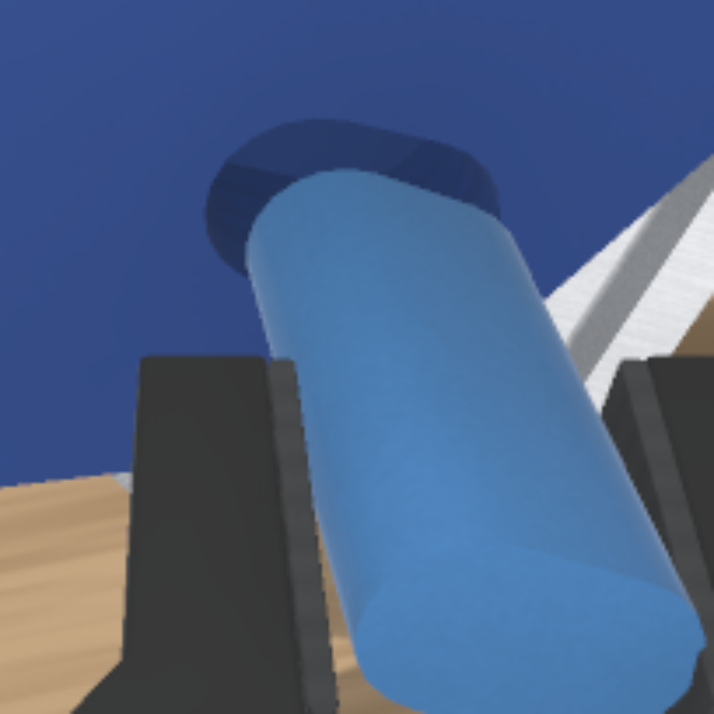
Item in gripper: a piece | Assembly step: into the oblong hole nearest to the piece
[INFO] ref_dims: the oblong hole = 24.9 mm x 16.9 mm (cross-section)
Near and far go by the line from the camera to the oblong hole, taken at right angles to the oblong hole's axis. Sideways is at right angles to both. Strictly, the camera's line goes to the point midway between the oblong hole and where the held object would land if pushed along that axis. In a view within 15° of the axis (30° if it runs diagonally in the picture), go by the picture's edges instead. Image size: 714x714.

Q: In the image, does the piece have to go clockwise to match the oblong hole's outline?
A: No.
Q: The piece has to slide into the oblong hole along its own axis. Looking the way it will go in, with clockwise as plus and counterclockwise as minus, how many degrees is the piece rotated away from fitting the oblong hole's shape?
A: +5°
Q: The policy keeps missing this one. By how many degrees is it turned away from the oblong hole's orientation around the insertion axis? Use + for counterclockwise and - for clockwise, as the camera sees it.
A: -5°
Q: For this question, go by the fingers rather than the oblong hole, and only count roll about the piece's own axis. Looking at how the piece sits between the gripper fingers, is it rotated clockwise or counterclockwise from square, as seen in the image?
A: Clockwise
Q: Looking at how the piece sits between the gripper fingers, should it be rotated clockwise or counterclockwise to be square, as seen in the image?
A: Counterclockwise
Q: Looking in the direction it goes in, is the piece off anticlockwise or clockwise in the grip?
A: clockwise
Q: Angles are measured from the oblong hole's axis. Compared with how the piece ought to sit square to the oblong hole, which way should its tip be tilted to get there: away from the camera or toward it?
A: Toward it
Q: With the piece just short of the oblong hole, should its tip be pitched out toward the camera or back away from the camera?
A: Out toward the camera
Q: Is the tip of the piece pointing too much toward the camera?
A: No
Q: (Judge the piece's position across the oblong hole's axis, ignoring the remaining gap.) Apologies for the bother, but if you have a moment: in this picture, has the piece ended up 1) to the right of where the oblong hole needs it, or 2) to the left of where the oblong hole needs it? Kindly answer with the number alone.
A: 1
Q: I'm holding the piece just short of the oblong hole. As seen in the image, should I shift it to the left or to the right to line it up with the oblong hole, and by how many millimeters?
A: To the left, 0.9 mm
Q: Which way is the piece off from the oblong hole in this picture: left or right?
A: right
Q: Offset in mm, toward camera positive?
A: 2.3 mm
